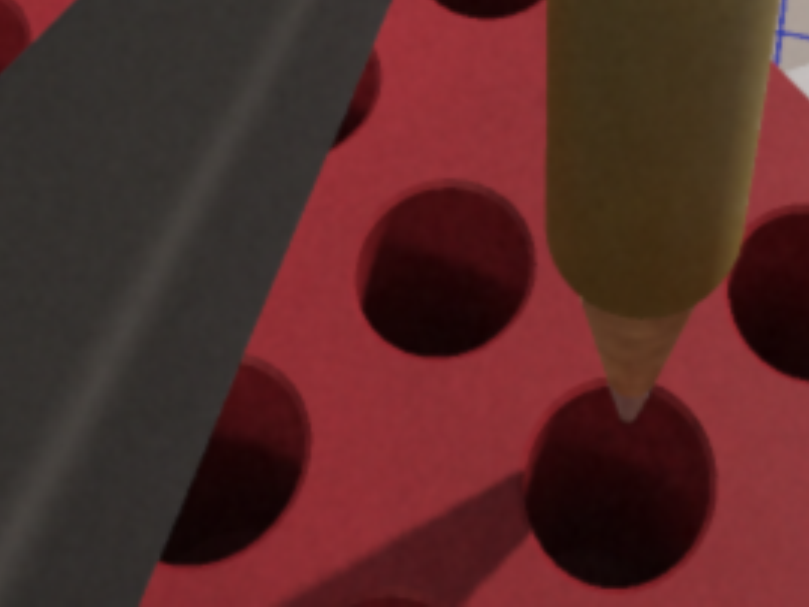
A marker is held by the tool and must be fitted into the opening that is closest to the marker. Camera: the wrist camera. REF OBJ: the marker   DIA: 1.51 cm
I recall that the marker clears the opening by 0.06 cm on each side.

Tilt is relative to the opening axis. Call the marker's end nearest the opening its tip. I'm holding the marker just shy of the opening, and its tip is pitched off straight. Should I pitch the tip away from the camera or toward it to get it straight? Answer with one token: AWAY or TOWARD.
TOWARD

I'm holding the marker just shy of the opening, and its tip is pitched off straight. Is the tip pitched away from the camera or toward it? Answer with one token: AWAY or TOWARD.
AWAY

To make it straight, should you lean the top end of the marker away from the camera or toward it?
away

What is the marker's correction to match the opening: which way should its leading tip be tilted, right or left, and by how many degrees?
Left, 3 degrees

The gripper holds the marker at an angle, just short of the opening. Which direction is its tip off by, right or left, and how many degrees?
Right, 3 degrees

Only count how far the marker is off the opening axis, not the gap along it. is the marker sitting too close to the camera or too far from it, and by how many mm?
too far from the camera, 5.1 mm

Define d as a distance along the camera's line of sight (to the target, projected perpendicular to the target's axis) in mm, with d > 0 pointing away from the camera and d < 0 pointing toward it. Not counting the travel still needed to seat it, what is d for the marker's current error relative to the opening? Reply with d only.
5.1
